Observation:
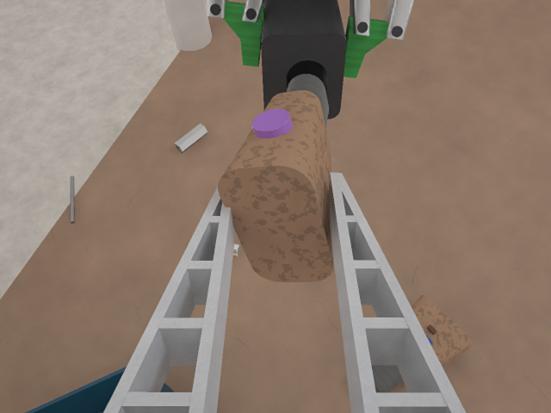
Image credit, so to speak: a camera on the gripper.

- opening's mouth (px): [306, 87]
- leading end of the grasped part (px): [308, 98]
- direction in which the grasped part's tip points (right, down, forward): [0.17, -0.70, 0.70]
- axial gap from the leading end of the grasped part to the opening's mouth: 12.4 mm
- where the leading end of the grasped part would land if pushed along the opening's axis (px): [307, 82]
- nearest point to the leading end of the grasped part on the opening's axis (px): [307, 103]
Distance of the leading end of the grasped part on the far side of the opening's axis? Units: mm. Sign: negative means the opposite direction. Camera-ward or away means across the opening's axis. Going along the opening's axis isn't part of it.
-2.4
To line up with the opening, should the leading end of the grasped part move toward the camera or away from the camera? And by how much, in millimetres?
away, 2.4 mm
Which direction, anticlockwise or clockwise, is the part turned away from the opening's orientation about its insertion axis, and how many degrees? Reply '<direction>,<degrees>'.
anticlockwise,13
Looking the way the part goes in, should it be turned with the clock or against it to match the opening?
With it
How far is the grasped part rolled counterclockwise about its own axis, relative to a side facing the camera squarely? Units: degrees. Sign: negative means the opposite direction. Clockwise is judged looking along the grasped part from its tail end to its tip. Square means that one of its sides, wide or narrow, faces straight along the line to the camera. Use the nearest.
22
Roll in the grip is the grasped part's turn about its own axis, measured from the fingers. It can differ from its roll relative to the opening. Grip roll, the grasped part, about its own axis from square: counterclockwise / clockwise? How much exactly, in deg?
counterclockwise, 13°
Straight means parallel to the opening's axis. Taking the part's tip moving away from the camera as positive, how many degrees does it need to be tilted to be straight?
-3°
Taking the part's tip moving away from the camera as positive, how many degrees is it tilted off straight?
3°
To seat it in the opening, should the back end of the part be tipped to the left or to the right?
right
